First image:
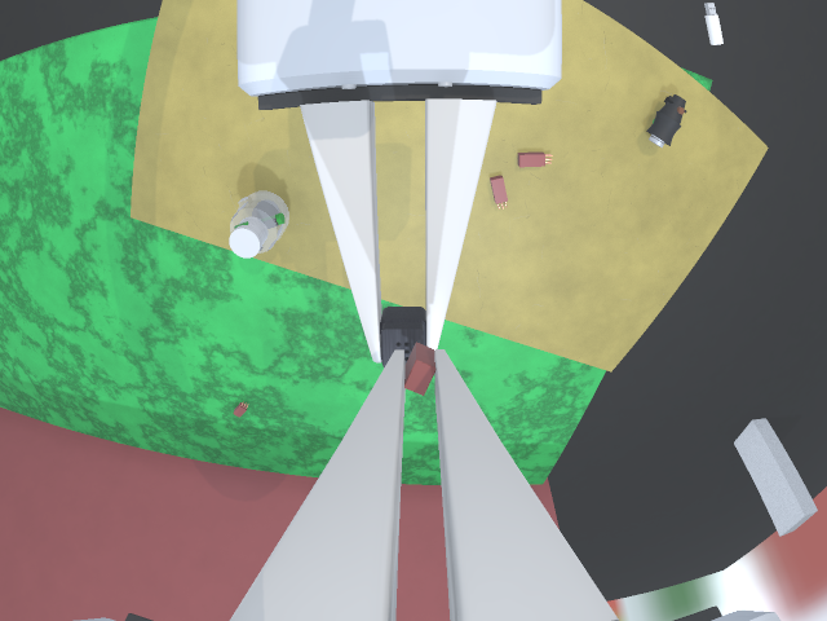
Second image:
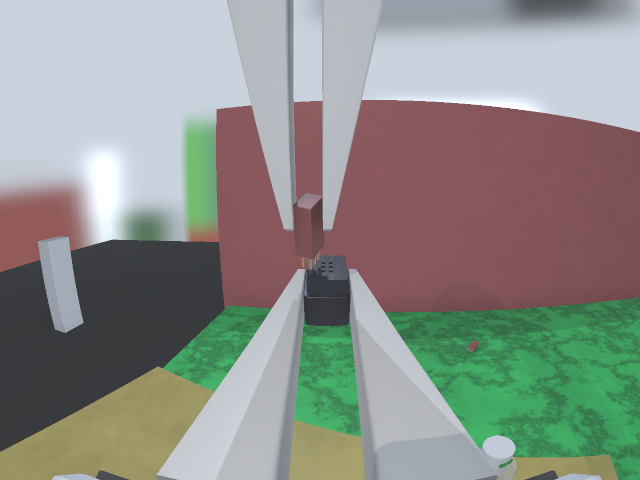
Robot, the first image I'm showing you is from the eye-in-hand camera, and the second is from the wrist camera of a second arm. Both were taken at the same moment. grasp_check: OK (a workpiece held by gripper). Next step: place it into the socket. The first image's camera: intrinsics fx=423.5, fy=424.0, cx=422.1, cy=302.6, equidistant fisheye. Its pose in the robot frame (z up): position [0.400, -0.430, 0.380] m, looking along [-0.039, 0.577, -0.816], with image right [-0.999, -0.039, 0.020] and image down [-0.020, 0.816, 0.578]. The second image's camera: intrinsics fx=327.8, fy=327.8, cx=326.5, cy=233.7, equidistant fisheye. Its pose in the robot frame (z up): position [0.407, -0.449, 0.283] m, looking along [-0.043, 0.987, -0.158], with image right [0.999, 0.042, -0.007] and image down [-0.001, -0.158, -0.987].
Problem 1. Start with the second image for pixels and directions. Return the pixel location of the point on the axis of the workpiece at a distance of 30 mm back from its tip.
(308, 202)

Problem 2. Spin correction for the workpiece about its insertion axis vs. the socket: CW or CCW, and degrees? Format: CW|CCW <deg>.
CCW 24

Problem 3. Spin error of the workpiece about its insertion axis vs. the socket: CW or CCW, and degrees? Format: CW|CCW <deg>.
CW 24

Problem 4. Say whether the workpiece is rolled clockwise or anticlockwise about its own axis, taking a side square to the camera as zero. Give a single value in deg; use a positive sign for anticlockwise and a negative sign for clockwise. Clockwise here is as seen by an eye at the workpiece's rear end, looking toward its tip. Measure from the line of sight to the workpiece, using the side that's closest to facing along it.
-28

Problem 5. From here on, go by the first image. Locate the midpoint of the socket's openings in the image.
(402, 351)

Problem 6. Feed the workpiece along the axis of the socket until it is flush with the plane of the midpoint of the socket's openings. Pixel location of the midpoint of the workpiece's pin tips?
(419, 350)

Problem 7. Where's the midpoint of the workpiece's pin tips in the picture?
(419, 353)

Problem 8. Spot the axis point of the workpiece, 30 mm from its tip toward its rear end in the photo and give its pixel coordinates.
(420, 377)

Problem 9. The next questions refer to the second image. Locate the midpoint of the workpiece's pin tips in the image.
(311, 262)

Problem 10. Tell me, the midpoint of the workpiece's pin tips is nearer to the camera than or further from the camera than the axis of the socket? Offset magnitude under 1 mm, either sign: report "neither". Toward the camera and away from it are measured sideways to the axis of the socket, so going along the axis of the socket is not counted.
neither

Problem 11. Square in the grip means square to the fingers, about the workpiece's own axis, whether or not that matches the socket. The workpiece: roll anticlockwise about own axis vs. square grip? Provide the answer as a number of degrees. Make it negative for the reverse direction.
-24

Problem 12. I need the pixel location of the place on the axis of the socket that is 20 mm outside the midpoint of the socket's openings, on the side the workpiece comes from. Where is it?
(327, 225)

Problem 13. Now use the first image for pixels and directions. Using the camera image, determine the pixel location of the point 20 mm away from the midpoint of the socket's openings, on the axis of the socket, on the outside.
(401, 374)

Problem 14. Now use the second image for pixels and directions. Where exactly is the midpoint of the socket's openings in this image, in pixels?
(327, 266)

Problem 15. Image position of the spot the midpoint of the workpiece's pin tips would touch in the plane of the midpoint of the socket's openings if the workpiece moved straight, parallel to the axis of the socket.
(311, 267)

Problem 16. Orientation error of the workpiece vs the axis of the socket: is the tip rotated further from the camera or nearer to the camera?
further

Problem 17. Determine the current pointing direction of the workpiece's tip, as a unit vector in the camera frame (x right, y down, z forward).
[0.01, 0.82, 0.57]

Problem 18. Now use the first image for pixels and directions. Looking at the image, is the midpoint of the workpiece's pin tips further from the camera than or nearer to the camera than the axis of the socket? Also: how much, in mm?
nearer, 0.9 mm
